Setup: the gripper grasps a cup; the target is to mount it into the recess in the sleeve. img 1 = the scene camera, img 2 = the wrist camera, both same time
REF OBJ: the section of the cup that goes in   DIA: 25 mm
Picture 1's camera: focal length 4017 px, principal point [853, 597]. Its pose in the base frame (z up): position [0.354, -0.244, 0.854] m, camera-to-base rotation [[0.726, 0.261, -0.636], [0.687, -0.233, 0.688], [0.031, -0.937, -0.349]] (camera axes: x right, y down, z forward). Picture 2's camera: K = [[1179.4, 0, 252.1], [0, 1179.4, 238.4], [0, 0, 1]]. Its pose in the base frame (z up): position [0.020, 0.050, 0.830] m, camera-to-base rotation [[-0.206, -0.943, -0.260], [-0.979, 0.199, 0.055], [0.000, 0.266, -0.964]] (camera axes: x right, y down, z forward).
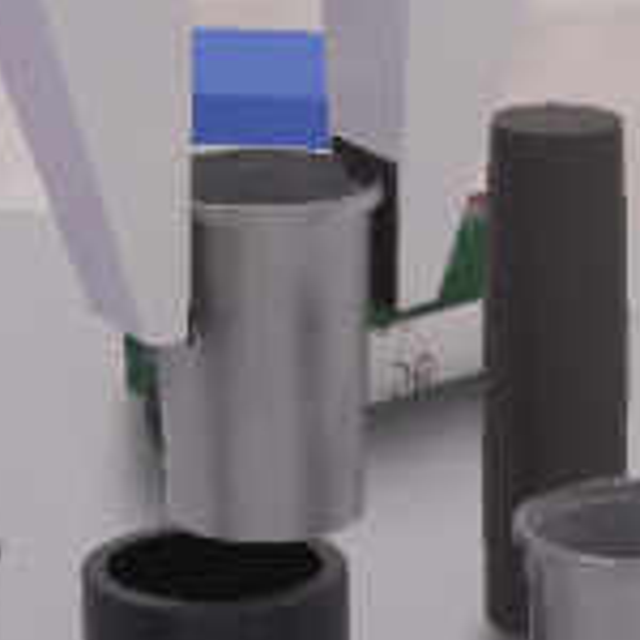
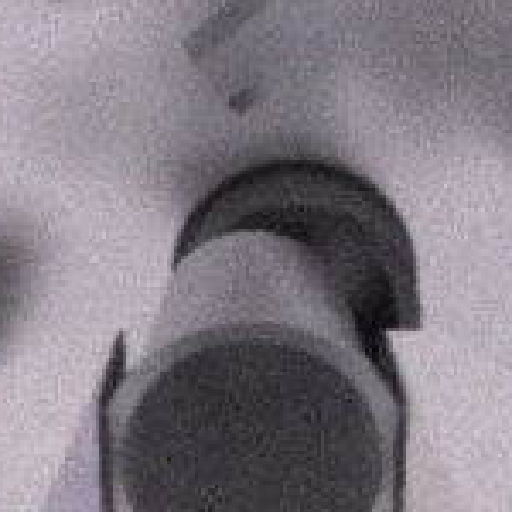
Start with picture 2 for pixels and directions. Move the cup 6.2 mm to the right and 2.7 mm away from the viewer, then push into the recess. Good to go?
Yes. It's already straight, so go ahead.
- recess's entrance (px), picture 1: [215, 564]
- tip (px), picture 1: [267, 509]
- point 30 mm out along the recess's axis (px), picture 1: [209, 339]
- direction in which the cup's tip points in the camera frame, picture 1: [-0.03, 0.94, 0.35]
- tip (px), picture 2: [252, 322]
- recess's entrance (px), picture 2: [298, 321]
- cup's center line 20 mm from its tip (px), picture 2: [252, 380]
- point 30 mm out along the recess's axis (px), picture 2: [308, 409]
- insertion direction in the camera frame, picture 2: [0.00, -0.27, 0.96]
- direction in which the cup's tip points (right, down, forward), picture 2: [0.00, -0.27, 0.96]
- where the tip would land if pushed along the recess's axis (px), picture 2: [252, 305]
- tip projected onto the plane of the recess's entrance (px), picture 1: [268, 561]
